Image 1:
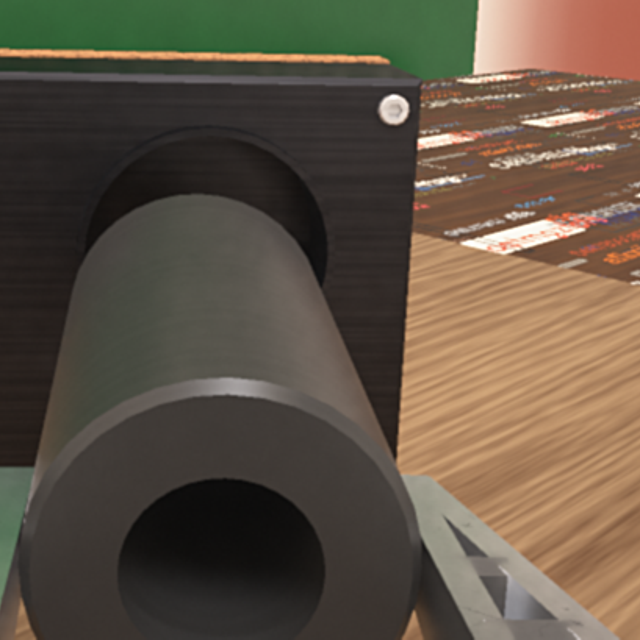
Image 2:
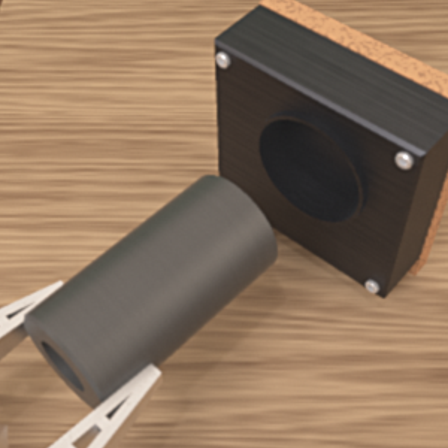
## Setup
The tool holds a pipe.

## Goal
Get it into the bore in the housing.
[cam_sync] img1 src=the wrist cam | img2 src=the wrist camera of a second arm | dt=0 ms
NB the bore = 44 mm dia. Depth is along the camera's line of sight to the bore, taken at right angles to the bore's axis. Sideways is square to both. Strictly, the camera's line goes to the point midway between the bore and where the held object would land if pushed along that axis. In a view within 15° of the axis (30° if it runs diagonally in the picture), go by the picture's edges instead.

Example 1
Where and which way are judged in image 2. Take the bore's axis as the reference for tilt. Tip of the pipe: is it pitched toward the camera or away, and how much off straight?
Toward, 2°

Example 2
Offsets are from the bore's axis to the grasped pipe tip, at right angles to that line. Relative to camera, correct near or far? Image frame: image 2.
Near

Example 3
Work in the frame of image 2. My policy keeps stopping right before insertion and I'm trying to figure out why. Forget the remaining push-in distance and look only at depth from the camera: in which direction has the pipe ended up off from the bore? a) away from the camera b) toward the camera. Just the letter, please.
a

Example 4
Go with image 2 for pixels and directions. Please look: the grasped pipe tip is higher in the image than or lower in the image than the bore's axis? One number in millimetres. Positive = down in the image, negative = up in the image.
-4.5

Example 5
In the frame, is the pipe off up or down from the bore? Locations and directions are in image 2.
up

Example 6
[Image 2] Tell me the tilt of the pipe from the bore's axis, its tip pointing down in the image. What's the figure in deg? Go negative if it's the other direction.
3

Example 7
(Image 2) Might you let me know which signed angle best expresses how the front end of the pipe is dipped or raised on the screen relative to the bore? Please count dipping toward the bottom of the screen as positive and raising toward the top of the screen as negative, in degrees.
+3°
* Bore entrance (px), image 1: (207, 256)
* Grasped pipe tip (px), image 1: (195, 315)
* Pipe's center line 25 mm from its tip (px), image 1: (201, 377)
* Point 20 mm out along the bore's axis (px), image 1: (219, 289)
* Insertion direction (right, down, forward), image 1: [-0.08, -0.20, 0.98]
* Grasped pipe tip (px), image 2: (235, 222)
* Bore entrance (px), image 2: (307, 172)
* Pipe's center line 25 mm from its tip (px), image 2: (182, 266)
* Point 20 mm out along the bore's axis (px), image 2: (271, 206)
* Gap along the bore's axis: 33.0 mm
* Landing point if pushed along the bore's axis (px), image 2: (295, 166)
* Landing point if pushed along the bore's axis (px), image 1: (177, 258)
